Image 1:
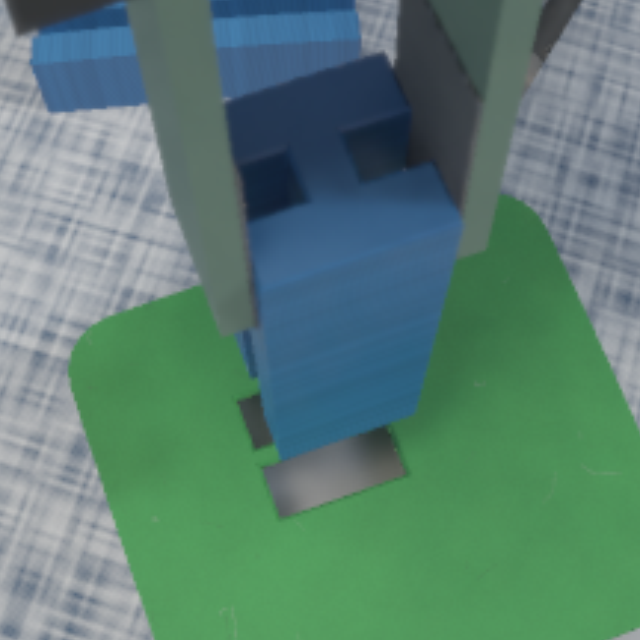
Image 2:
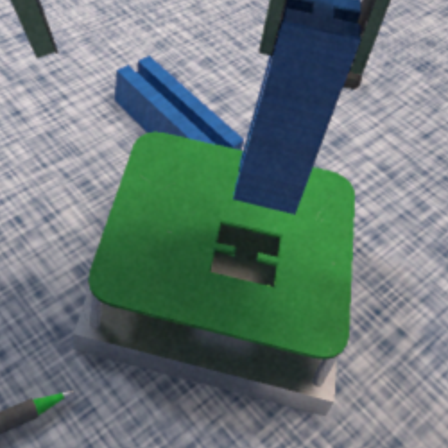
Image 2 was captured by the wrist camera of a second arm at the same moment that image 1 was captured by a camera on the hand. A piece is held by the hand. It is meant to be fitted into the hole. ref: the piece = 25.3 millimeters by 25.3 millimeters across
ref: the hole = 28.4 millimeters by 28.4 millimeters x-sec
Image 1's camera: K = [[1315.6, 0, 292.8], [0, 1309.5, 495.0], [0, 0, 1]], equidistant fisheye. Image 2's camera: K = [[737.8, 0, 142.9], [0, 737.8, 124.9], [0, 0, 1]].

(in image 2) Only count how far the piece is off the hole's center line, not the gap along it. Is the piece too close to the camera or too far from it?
Too far
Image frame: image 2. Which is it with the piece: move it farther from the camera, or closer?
Move it closer to the camera, 2 mm.
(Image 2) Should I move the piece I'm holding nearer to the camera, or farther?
I should move it nearer.
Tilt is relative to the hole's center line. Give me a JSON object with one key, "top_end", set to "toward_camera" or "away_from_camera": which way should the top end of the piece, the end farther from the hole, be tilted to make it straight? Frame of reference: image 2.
{"top_end": "toward_camera"}
